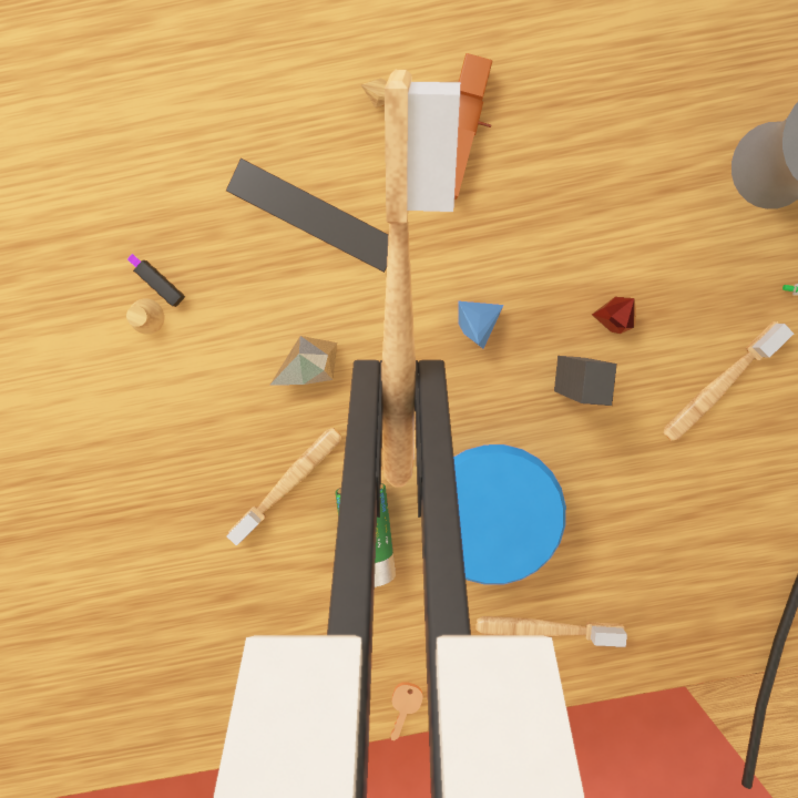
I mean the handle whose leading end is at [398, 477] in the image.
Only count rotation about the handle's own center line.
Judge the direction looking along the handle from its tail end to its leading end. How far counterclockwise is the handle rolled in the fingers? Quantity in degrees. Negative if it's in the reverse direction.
-5
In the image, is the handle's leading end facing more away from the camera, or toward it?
away
